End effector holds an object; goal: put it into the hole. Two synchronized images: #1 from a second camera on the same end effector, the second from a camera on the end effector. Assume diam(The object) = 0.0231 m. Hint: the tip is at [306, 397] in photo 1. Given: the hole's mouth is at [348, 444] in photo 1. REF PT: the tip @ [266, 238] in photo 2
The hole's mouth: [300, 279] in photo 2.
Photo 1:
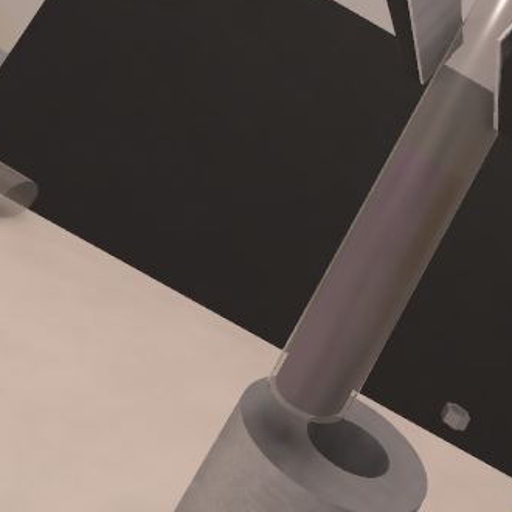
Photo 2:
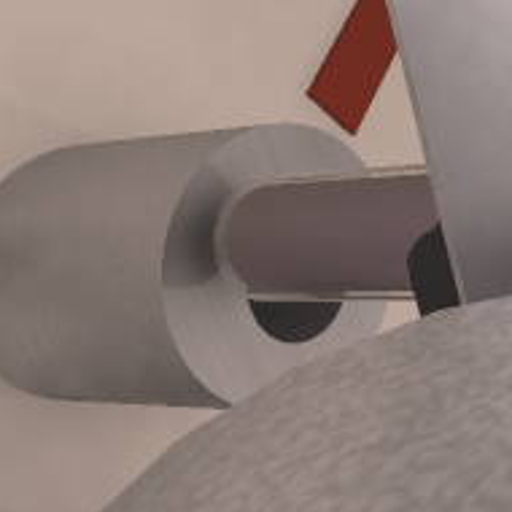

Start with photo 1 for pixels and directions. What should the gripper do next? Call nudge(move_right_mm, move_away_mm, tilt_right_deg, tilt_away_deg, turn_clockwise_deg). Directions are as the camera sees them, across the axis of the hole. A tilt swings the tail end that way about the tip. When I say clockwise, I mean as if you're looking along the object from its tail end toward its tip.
nudge(16.1, 5.7, 1, 2, 0)
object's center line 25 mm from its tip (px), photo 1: [352, 313]
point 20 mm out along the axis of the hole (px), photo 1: [386, 378]
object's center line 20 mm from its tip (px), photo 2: [344, 235]
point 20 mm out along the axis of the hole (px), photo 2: [376, 277]
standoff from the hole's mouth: 7.6 mm
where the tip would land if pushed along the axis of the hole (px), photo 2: [237, 239]
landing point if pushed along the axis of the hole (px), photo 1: [291, 423]
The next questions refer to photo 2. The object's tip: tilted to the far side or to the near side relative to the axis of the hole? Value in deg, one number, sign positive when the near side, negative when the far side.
-2.3
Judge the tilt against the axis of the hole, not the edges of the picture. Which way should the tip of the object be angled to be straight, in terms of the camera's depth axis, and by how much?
Toward the camera, 2.3°
